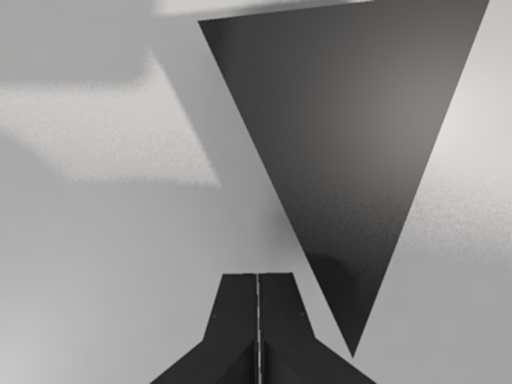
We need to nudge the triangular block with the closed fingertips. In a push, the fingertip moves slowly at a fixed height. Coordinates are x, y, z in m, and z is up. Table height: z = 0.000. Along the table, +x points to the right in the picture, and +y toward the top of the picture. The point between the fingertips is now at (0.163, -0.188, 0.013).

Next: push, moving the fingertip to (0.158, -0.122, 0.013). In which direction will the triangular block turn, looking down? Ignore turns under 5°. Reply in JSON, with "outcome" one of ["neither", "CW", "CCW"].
{"outcome": "CW"}

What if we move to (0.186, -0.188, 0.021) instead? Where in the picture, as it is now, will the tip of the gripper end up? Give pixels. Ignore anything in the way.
(349, 315)

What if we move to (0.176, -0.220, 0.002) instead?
(297, 360)
